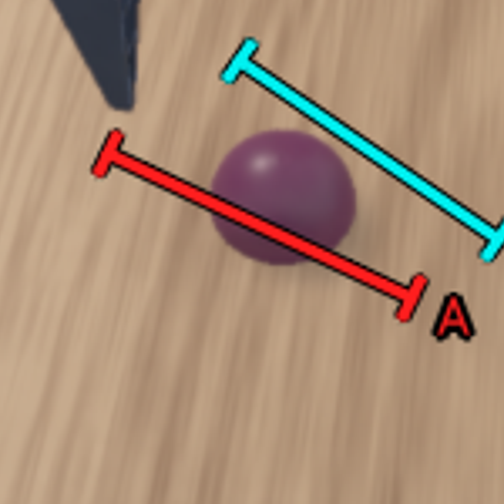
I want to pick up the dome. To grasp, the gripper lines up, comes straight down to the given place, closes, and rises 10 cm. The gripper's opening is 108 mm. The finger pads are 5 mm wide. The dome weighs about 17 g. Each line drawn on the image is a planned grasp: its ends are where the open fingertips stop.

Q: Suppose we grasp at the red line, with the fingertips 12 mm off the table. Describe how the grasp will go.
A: It slips out as the fingers close.
